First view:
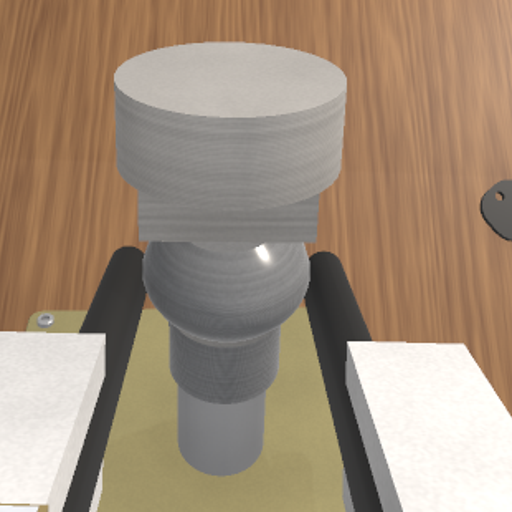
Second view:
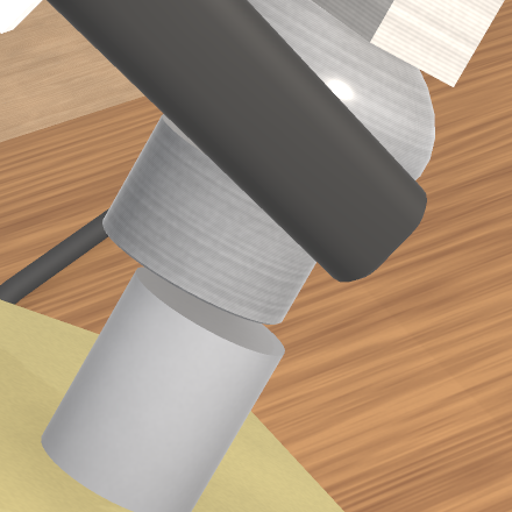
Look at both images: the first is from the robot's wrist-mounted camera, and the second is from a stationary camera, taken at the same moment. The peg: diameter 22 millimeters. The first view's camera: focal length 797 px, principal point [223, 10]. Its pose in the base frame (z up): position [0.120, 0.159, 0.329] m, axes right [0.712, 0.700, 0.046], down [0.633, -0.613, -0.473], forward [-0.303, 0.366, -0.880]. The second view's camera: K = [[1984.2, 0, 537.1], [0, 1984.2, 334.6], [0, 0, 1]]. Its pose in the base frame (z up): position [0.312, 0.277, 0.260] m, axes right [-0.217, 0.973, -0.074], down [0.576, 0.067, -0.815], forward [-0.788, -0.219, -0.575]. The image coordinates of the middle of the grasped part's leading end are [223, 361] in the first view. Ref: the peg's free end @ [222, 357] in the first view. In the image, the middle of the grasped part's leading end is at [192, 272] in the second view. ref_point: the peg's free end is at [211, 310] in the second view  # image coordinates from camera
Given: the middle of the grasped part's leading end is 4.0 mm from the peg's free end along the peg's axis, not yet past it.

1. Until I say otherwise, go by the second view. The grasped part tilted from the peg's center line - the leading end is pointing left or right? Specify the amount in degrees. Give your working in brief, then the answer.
Leading end at [192, 272]
30 mm back along its center line: [308, 70]
If it were straight, that would be at [308, 70]
The difference has a component of 0.4 px left
At about 8.0 px/mm, that's 0.4 / 8.0 = 0.0 mm
Its back end leans asin(0.0 / 30) = 0° that way
=> 0°
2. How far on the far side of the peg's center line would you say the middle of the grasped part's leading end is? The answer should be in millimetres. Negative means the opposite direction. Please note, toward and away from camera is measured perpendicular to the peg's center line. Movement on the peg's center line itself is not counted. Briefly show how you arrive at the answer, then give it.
The second view: leading end at [192, 272], peg at [211, 310]
The first view: leading end at [223, 361], peg at [222, 357]
Let g be the gap along the axis, d the offset away from the second view's camera, and s the offset to the right in the second view
s ≈ -4.5 mm
In the second view it looks 3.2 mm out along the axis: 0.98 g + 0.21 d = 3.2
In the first view it looks 0.4 mm across the axis (right is positive): -0.85 d + 0.53 s = 0.4
Solving: g = 4.0 mm, d = -3.3 mm
=> -3.3
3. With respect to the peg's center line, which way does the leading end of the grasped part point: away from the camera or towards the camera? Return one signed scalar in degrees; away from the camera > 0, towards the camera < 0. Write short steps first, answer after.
If it were straight, the grasped part would be seen about 78° from end-on
It's seen about 78° from end-on
Its back end leans 78 - 78 = 0°
=> 0
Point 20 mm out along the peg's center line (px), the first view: [224, 290]
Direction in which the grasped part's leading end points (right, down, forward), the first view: [-0.02, 0.95, 0.33]
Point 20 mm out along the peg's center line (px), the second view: [286, 180]
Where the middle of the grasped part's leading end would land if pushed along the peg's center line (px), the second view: [177, 298]
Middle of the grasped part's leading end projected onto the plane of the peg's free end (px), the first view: [223, 375]
